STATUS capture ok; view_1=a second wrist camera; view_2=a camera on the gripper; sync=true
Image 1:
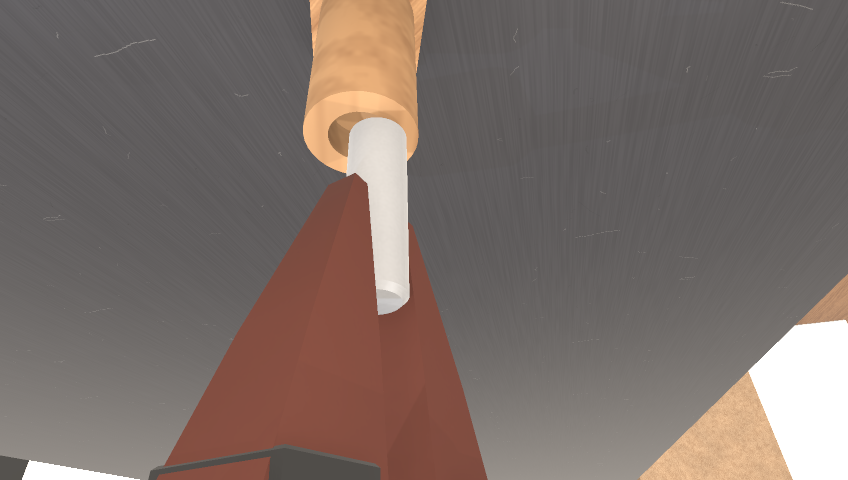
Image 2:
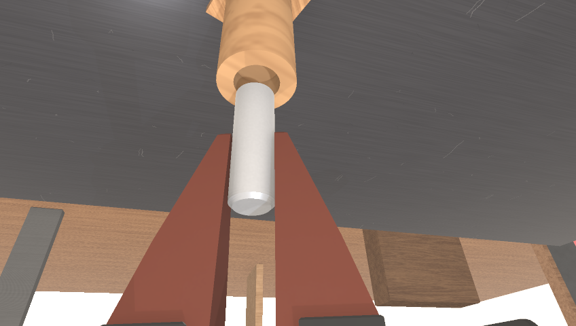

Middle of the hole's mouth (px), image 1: (361, 137)
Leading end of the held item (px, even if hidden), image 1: (378, 135)
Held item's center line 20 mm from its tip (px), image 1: (376, 201)
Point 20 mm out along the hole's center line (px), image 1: (357, 202)
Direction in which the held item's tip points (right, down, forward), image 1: [-0.03, -0.84, 0.55]
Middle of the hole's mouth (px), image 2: (256, 83)
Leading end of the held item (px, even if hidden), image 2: (255, 94)
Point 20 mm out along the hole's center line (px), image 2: (255, 128)
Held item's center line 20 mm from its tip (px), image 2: (253, 138)
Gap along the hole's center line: 0.08 cm
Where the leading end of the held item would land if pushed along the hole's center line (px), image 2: (255, 92)
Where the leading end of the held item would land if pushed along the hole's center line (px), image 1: (378, 133)
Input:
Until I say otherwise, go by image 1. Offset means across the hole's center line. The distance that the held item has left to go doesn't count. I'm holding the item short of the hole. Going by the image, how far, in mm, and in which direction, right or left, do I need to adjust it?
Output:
4.0 mm, left
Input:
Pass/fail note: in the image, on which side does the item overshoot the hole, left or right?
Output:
Right
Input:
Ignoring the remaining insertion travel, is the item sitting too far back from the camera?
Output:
No.
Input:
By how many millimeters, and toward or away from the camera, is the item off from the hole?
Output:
1.8 mm toward the camera.
